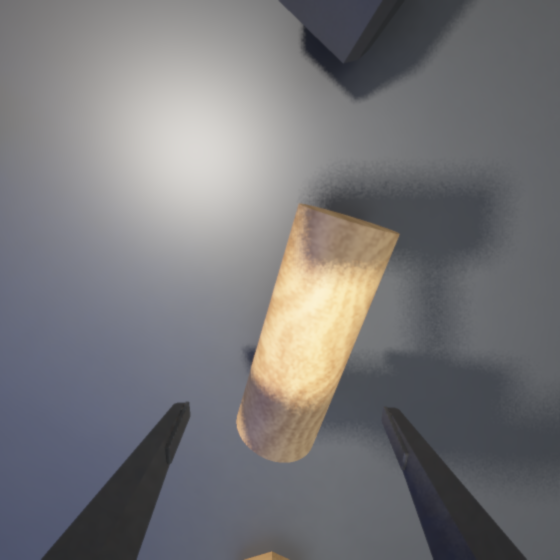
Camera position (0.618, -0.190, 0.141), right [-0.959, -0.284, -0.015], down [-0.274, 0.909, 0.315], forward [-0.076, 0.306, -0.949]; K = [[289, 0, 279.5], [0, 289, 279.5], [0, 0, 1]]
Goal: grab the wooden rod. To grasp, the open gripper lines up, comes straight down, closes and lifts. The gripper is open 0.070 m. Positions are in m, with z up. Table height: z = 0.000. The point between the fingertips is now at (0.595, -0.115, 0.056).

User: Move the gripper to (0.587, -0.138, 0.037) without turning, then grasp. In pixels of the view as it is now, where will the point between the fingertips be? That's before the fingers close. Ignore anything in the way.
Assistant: (321, 336)

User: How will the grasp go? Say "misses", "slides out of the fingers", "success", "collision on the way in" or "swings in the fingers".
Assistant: slides out of the fingers

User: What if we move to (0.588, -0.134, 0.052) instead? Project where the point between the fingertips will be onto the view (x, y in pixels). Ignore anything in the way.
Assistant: (319, 365)

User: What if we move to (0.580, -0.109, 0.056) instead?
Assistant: (320, 432)
